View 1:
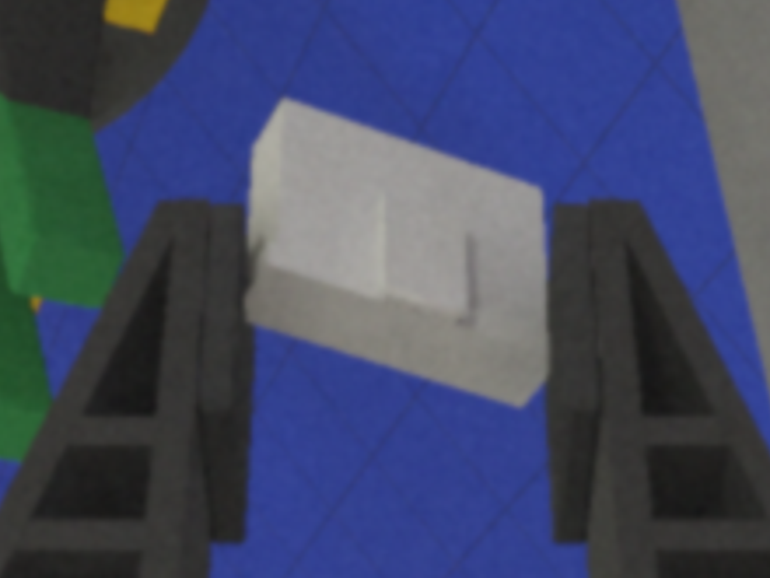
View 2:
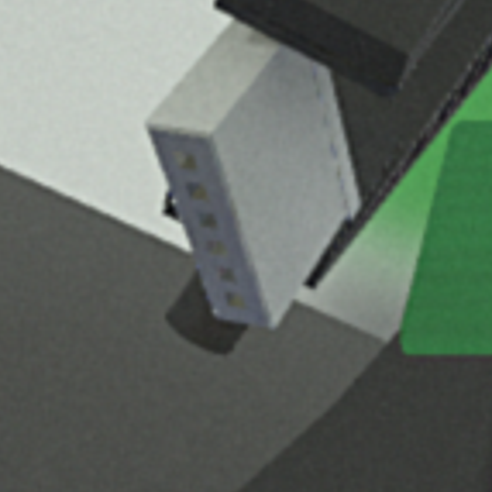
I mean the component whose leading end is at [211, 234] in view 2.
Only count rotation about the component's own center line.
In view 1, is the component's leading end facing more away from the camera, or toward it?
away

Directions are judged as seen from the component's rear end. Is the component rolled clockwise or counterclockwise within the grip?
clockwise

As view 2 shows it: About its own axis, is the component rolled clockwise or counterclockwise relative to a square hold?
counterclockwise

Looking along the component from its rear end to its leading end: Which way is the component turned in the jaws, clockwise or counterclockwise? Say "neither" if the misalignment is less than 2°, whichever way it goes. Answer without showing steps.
clockwise

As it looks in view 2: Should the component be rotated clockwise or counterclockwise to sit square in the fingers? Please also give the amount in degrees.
clockwise, 26°
